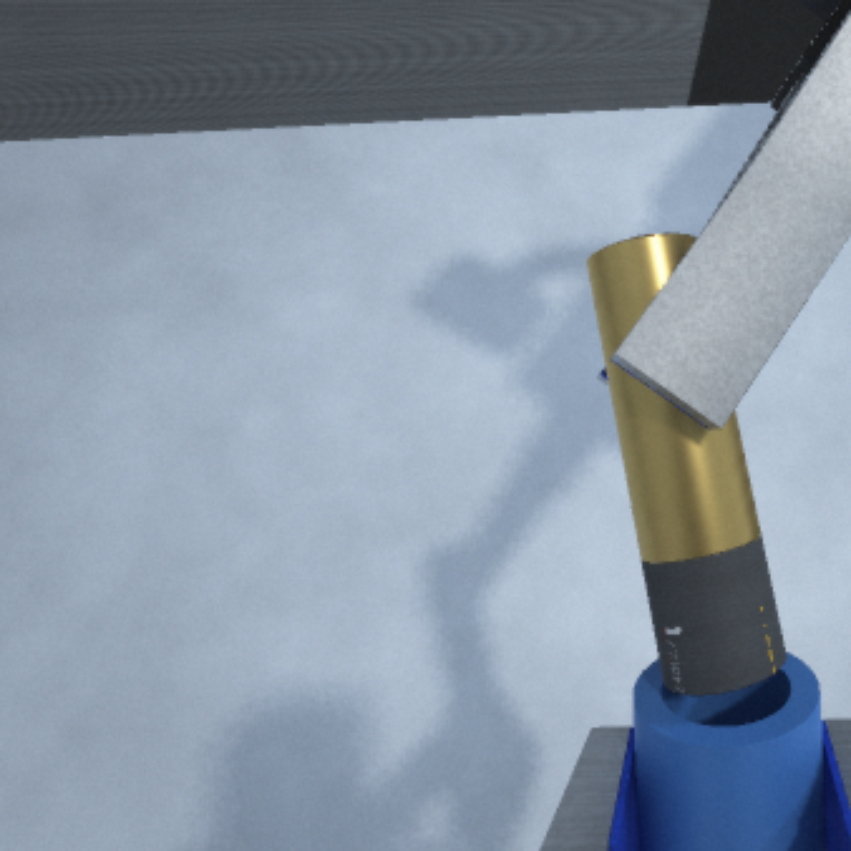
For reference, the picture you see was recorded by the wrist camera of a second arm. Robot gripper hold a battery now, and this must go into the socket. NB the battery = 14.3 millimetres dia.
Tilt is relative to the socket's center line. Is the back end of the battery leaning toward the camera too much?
No
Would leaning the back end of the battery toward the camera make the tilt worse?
No
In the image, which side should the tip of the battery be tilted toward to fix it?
Left
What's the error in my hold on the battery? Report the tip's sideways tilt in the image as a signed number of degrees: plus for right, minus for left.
9.1°
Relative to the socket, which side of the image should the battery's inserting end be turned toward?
Left
